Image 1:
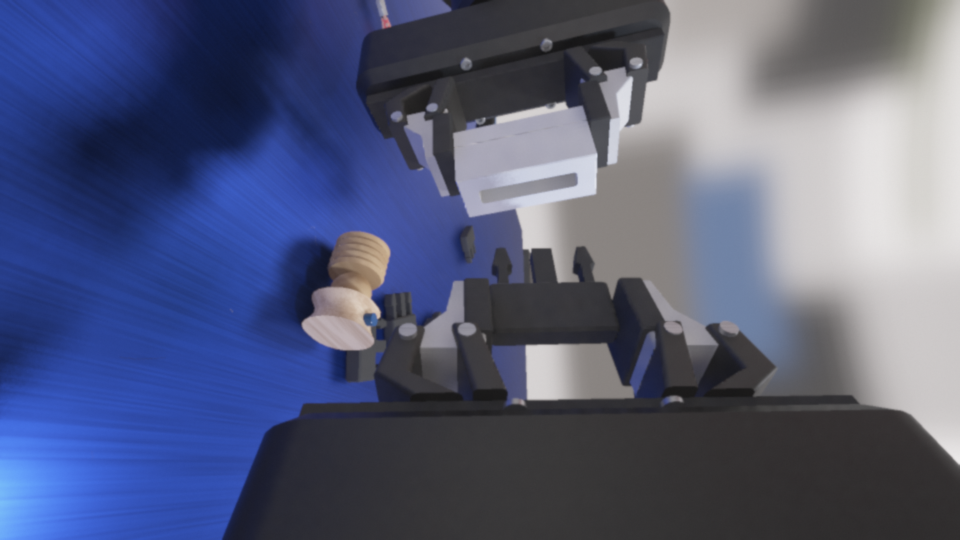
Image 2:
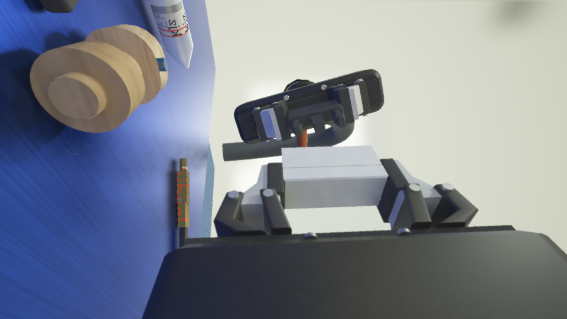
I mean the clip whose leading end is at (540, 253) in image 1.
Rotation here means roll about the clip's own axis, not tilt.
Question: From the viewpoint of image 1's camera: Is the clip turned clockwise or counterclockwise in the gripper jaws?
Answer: counterclockwise

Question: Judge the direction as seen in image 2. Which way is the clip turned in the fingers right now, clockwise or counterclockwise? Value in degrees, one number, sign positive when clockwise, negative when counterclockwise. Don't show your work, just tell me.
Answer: 2
